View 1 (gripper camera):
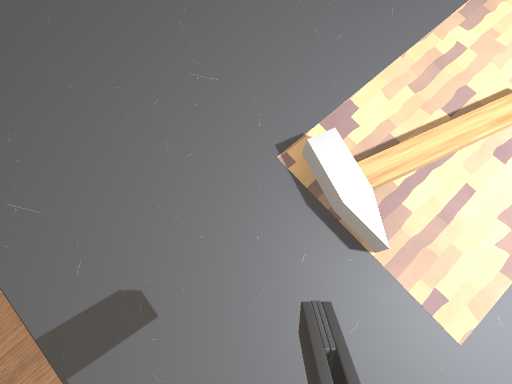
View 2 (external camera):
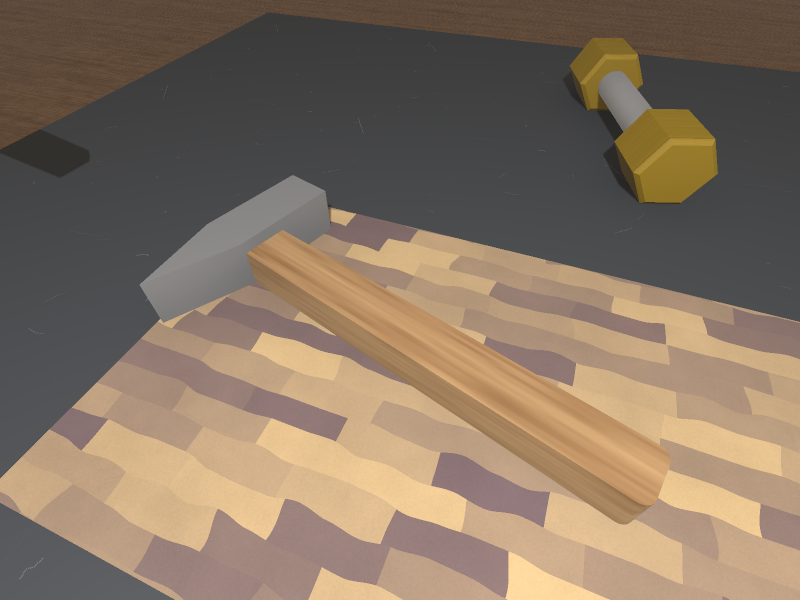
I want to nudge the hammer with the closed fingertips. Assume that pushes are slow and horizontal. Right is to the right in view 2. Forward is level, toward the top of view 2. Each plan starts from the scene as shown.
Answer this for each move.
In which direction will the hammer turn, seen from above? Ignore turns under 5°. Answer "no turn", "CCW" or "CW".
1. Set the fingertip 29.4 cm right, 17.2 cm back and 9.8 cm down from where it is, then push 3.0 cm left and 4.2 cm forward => no turn
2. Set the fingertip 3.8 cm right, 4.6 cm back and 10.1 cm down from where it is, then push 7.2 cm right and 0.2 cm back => CCW
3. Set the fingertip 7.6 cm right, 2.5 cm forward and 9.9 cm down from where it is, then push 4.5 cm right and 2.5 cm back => no turn
